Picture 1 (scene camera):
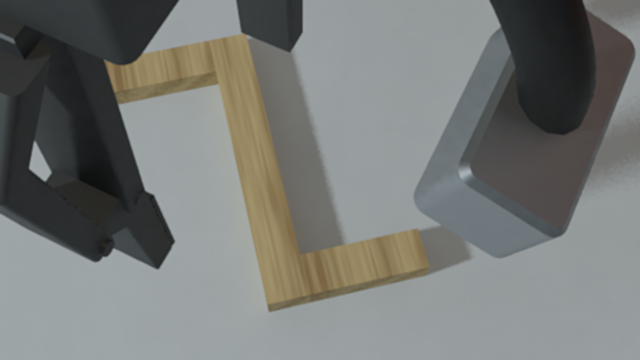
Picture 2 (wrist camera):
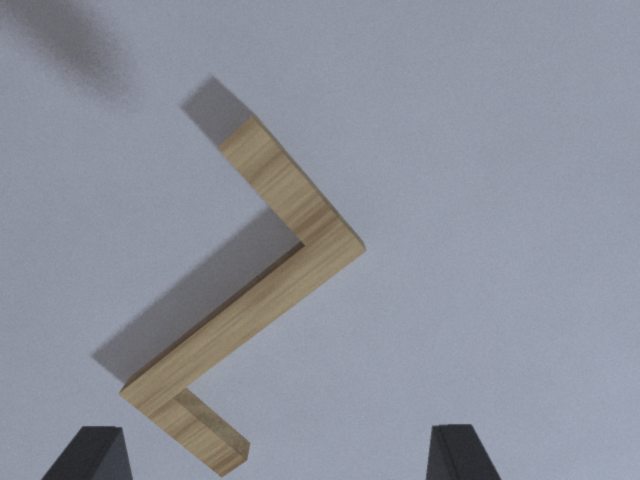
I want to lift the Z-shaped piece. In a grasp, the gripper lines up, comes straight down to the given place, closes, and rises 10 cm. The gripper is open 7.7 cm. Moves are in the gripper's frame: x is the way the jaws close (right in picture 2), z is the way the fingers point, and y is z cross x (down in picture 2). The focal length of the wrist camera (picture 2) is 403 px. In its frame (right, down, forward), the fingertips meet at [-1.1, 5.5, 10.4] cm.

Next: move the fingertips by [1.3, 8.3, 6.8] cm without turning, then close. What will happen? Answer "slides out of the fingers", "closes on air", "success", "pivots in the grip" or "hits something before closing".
hits something before closing
